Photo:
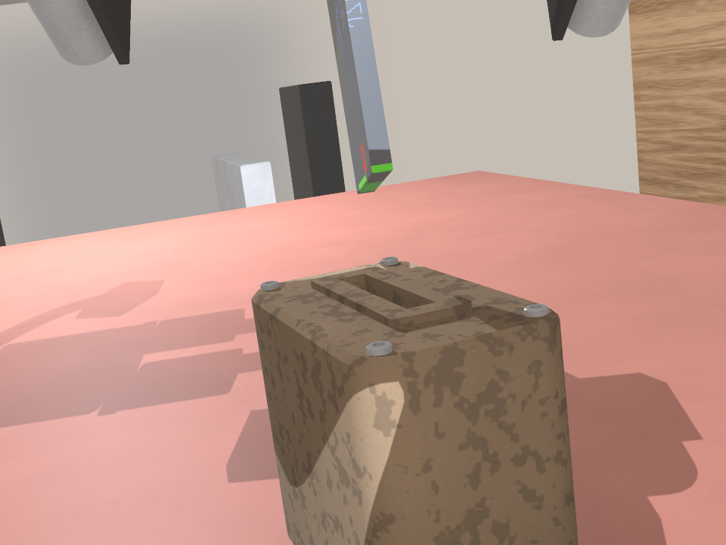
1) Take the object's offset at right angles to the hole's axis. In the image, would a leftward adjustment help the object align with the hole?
Yes
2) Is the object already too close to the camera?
No
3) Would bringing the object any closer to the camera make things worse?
No
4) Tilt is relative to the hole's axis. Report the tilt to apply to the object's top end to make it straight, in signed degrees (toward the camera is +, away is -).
+13°
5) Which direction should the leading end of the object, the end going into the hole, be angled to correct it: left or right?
left
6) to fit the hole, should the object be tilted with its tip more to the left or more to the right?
left
